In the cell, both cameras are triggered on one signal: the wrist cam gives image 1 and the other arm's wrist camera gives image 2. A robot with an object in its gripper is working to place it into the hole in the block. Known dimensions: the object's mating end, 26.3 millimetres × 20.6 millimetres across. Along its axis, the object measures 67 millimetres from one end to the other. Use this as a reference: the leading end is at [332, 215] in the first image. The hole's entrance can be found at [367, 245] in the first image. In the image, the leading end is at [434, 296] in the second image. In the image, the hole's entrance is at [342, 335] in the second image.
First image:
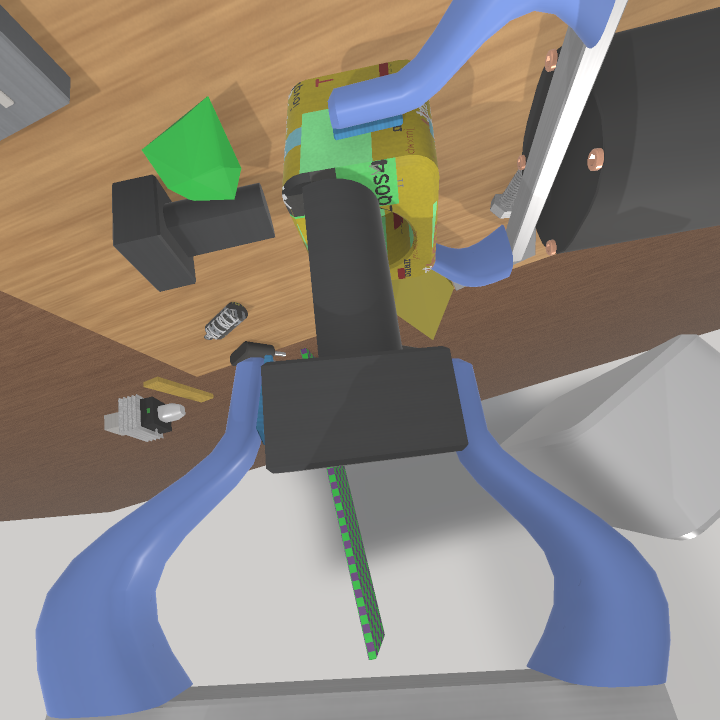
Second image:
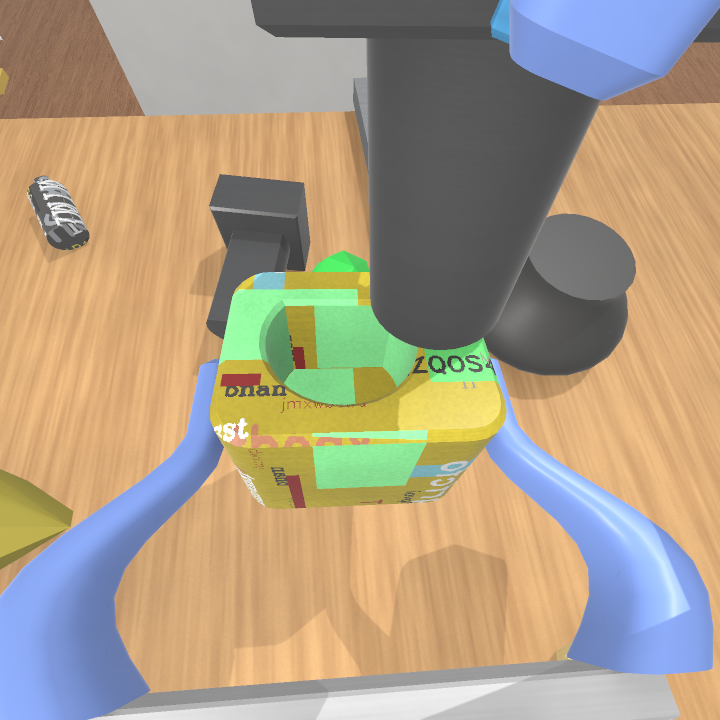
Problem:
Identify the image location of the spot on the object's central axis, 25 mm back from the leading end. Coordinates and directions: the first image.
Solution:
[342, 297]

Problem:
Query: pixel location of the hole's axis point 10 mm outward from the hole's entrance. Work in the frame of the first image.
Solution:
[368, 271]

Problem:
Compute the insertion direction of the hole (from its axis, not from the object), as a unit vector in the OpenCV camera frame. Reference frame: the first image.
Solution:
[-0.02, -0.94, 0.35]

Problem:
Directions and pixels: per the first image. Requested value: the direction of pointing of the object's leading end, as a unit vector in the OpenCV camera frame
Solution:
[-0.12, -0.96, 0.26]

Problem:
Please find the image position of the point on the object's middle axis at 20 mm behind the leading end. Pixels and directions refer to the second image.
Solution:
[453, 209]

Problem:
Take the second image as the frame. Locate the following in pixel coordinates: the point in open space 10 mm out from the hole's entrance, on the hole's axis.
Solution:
[343, 298]

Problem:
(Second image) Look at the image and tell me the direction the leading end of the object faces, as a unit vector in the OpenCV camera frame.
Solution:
[0.05, 0.52, 0.86]

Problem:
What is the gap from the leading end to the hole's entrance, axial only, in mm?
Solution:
3.7

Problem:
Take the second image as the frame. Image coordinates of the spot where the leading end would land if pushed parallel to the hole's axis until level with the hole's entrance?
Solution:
[430, 309]

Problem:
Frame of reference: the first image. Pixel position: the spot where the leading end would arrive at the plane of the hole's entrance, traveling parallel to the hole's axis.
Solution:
[332, 204]

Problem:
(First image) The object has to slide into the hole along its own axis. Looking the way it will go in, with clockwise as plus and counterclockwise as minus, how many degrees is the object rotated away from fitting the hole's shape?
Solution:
+14°

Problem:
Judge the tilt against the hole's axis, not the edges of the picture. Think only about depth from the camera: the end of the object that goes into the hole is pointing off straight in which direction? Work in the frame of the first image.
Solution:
Toward the camera

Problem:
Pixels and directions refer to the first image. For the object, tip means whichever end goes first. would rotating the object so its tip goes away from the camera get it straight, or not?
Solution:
yes

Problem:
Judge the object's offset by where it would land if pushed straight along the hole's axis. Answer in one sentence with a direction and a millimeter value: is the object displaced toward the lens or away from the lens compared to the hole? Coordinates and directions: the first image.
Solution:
It is displaced 17.5 mm toward the lens.

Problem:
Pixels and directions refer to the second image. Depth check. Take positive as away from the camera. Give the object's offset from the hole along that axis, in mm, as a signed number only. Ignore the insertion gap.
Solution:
+11.5
